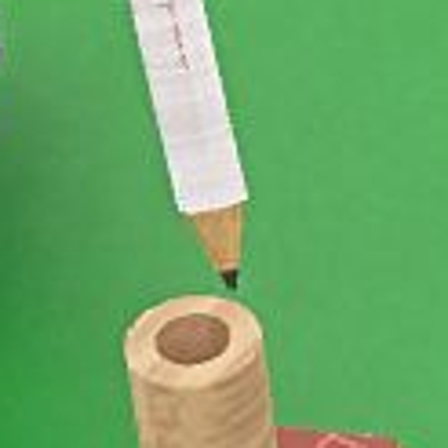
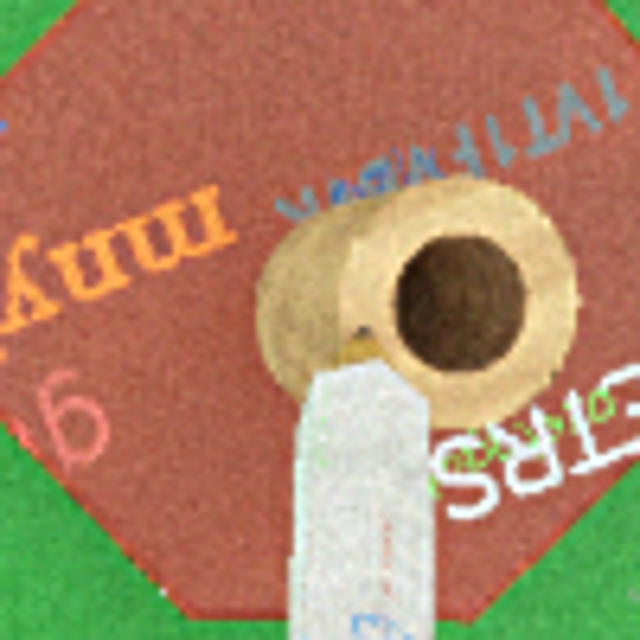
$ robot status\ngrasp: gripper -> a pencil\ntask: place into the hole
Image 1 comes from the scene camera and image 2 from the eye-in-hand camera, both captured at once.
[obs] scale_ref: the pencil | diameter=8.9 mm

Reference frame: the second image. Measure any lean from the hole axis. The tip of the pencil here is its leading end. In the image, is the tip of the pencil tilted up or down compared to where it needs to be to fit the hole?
up
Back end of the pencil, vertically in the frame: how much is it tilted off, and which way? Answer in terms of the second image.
30°, down
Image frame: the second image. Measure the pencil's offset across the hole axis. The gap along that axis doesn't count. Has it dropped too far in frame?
Yes
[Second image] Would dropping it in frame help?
No
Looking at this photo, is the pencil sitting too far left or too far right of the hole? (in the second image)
It's sitting too far left.
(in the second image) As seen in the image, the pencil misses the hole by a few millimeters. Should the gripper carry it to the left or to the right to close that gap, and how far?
To the right, 7 mm
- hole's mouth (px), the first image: (192, 339)
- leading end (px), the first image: (233, 289)
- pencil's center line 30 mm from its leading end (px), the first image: (178, 53)
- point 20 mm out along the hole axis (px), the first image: (174, 216)
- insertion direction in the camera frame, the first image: [-0.02, 0.74, 0.68]
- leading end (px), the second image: (363, 332)
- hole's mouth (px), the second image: (460, 304)
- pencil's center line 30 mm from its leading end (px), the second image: (361, 584)
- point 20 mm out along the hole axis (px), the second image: (526, 298)
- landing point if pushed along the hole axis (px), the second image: (355, 332)
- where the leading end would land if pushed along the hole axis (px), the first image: (235, 306)
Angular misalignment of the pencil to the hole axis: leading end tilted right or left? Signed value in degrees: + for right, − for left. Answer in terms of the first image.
5
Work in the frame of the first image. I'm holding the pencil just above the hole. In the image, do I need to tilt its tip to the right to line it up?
No
